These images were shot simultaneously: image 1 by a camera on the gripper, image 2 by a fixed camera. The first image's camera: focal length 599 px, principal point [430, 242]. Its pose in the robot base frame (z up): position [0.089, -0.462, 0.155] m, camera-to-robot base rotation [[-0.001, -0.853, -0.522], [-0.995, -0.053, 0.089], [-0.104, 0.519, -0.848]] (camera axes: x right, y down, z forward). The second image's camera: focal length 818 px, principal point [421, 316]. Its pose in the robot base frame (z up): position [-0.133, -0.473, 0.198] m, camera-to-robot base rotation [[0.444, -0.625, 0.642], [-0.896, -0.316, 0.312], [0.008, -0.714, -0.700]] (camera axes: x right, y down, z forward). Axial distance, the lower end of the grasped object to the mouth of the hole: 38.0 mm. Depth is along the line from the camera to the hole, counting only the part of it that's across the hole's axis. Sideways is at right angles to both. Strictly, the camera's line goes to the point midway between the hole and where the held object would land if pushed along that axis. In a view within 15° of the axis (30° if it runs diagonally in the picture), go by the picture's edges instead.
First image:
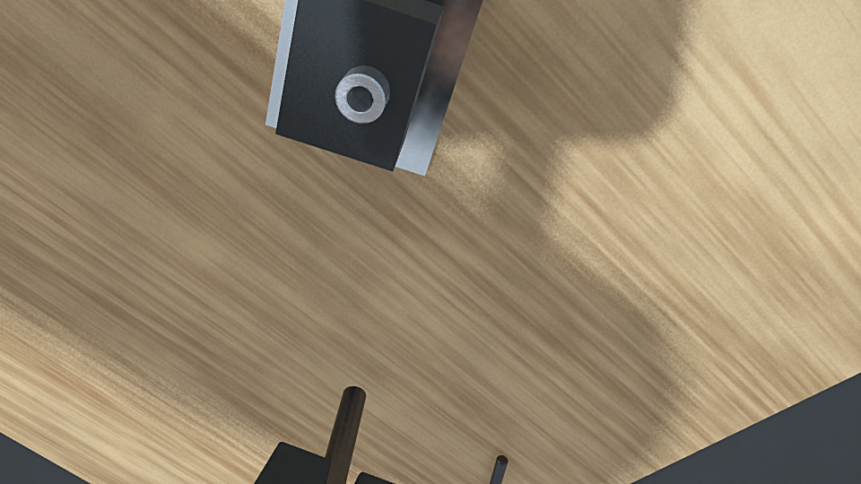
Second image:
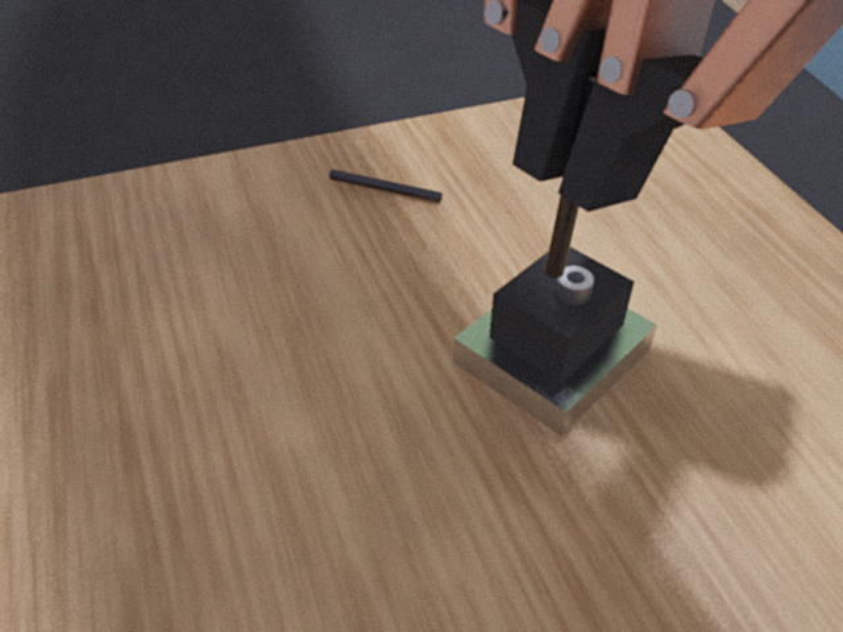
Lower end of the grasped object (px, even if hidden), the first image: [355, 393]
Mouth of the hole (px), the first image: [359, 99]
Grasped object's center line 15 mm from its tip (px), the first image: [338, 455]
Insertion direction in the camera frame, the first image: [0.10, -0.52, 0.85]
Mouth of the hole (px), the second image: [576, 276]
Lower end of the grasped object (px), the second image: [553, 273]
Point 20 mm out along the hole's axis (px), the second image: [586, 223]
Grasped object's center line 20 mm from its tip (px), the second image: [569, 200]
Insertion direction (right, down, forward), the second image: [-0.01, 0.71, 0.70]
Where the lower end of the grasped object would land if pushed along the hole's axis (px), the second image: [536, 383]
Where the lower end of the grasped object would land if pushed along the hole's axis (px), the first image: [387, 278]

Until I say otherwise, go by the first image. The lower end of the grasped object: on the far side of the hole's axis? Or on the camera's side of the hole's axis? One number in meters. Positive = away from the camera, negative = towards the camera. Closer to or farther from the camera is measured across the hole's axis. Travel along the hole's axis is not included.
0.040

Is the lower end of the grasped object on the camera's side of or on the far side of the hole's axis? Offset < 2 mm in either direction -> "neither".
Far side

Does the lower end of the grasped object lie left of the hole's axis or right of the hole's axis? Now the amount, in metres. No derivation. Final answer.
0.021 m right

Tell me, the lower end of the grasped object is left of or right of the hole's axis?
Right

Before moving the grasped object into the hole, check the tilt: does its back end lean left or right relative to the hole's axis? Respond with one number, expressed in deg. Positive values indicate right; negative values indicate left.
1

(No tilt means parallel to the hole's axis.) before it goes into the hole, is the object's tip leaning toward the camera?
no

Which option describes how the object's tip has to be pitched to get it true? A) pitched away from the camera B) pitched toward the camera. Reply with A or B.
B
